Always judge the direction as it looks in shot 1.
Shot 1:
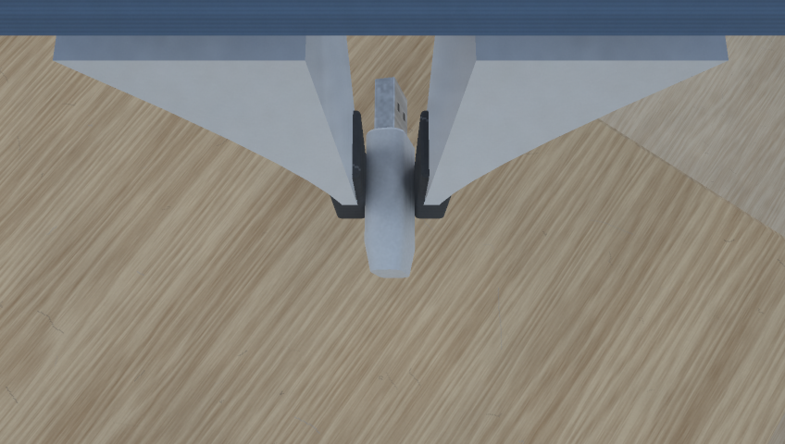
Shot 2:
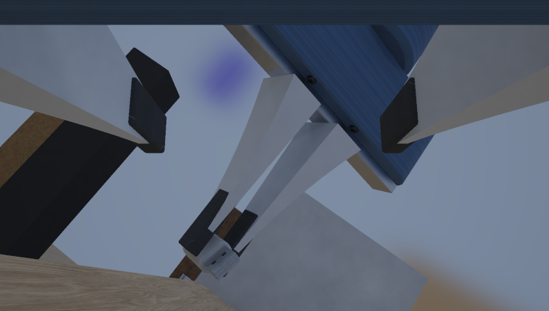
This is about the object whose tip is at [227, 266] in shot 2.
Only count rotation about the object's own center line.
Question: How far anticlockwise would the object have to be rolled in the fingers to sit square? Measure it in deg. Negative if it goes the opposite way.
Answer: -14

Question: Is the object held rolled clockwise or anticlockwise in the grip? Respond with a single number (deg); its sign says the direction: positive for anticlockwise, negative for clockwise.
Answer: 14

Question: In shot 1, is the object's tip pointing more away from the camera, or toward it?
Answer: away
